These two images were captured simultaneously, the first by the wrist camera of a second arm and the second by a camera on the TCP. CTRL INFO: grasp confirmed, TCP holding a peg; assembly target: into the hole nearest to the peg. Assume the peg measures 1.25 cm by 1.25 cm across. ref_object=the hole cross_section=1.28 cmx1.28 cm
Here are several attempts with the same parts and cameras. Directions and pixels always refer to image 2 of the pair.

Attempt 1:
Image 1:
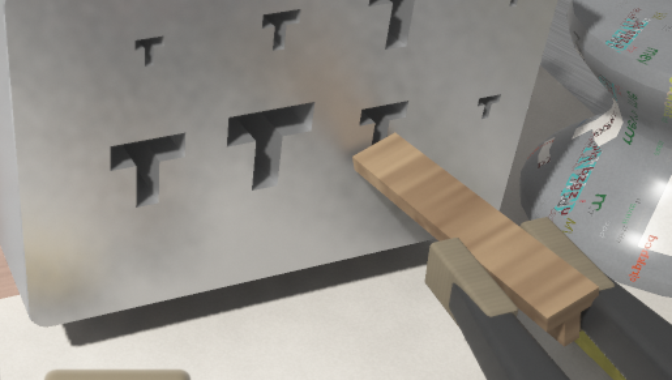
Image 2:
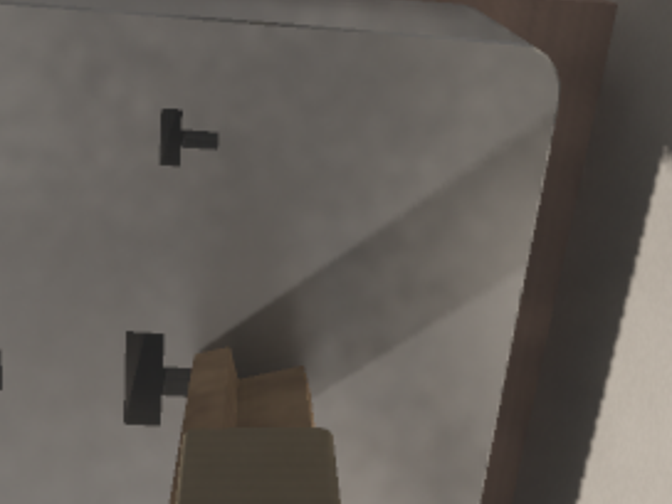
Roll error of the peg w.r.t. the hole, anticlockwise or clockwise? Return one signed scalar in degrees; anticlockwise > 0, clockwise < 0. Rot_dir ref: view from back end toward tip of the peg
+18

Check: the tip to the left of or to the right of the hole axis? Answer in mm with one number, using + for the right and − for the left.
+9.7

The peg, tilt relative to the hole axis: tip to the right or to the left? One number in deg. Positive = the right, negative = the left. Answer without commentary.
0

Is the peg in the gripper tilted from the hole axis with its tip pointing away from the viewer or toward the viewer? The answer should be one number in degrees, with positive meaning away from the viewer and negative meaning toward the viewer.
+5

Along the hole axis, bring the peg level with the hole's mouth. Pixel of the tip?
[256, 387]

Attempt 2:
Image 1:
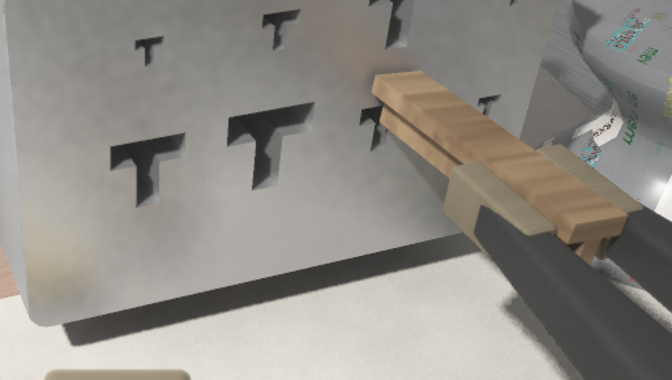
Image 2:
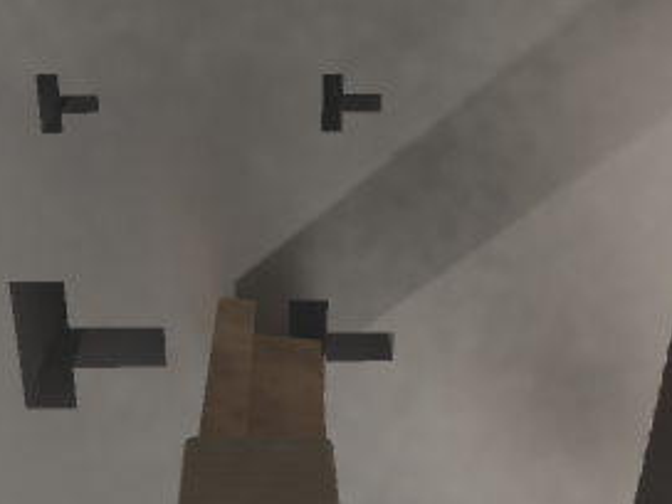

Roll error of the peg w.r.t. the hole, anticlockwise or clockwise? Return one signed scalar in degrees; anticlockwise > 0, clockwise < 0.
-6

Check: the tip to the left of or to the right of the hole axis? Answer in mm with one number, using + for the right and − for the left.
-8.9

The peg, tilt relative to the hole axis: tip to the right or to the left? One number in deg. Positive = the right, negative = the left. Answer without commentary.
+2

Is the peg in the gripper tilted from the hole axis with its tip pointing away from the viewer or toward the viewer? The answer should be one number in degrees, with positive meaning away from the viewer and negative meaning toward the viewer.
+2

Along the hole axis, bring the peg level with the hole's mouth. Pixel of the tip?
[266, 343]

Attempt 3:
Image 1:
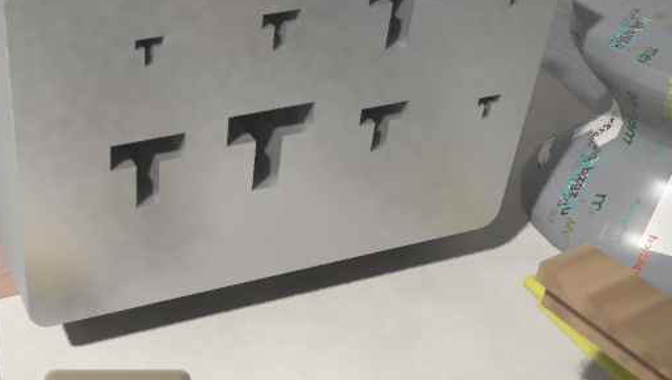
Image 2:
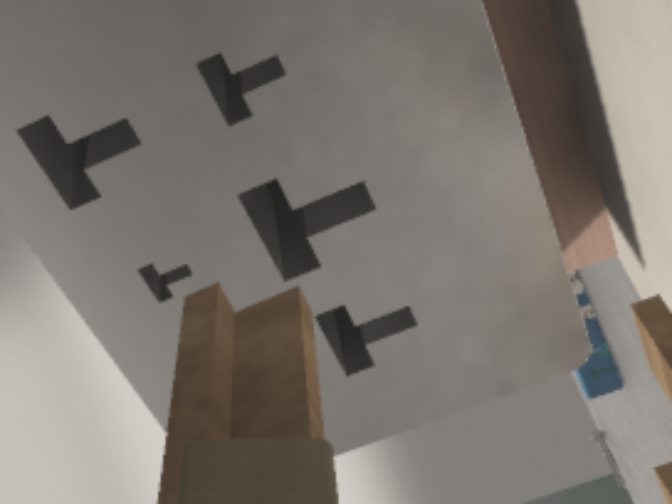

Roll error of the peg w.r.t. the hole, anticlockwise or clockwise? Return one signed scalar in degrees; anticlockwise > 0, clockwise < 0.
+1

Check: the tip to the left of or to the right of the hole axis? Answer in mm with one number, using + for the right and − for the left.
-2.3

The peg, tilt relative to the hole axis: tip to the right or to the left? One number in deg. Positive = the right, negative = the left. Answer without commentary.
+3

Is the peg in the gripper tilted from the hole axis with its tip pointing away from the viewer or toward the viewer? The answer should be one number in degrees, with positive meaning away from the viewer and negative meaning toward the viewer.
+9

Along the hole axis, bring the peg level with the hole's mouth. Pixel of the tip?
[233, 84]

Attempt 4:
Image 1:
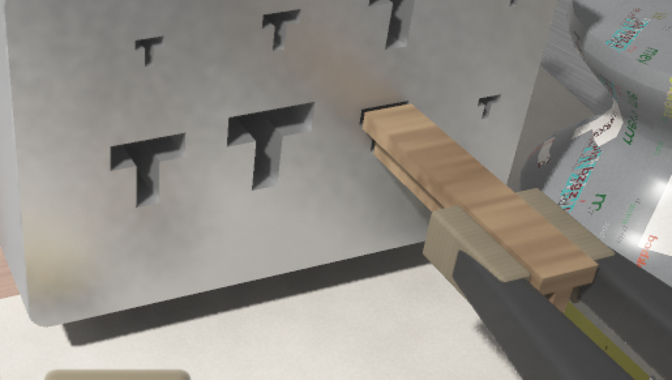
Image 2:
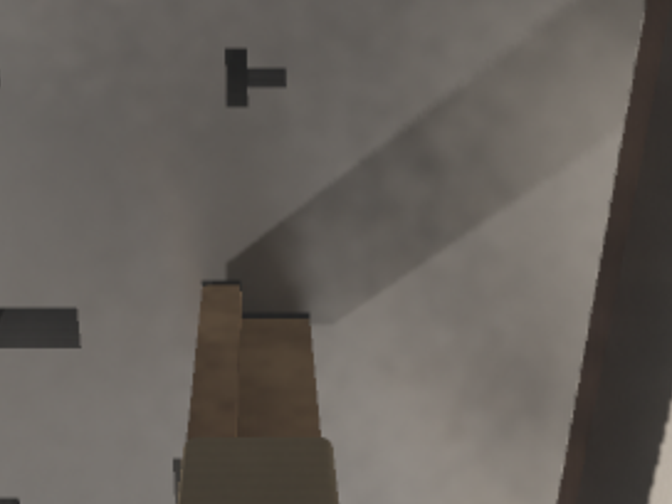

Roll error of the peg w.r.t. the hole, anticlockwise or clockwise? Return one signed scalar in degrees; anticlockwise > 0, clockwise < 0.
0

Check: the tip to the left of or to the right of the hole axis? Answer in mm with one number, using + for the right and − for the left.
0.0

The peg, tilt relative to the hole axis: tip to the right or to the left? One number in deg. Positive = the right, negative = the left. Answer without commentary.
0

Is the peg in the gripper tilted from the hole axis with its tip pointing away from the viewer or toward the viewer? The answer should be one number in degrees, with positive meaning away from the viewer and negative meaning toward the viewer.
0

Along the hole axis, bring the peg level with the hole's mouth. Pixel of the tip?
[256, 327]
